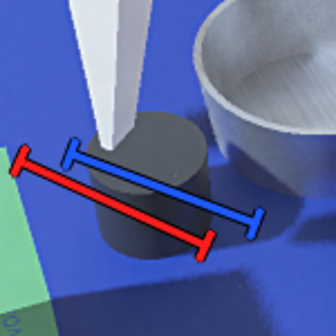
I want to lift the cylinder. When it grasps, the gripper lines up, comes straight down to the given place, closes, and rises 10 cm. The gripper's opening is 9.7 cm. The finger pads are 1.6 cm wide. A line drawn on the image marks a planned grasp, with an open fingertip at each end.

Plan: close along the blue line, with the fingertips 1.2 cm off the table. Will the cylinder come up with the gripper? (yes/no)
yes
